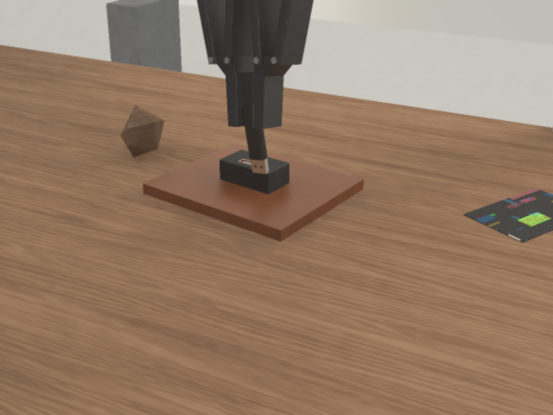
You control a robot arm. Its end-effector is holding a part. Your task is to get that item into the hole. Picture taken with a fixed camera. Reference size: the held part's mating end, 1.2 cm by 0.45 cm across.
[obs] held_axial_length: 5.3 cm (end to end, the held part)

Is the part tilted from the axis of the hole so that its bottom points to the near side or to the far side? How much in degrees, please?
far side, 4 degrees
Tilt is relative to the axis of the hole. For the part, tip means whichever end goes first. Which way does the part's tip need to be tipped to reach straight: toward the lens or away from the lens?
Toward the lens, by 4°.
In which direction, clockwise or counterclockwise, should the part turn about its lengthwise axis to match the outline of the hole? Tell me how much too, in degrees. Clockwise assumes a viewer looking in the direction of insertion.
Can't tell exactly from this view: probably between 16 degrees clockwise and 14 degrees counterclockwise. A closer look or another angle would help.
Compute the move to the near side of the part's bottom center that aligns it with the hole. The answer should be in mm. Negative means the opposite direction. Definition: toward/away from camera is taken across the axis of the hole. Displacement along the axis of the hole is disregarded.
-22
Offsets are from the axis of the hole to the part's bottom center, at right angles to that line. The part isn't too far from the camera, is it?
No, it isn't.
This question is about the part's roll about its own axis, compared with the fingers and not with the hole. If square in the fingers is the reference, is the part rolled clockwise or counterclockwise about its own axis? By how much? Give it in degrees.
Hard to tell from this view: probably between 2 degrees counterclockwise and 32 degrees counterclockwise. A closer look or another angle would help.
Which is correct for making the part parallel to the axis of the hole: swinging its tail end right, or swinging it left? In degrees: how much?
right, 8 degrees
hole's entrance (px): (247, 162)
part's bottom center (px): (260, 172)
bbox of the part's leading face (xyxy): [252, 170, 269, 174]
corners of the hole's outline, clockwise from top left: (239, 161), (243, 159), (255, 162), (252, 164)
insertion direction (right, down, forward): [-0.01, 0.90, 0.43]
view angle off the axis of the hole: 68 degrees
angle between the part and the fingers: 19 degrees
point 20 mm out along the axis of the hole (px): (247, 137)
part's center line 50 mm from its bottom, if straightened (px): (260, 108)
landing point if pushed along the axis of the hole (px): (260, 173)
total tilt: 9 degrees
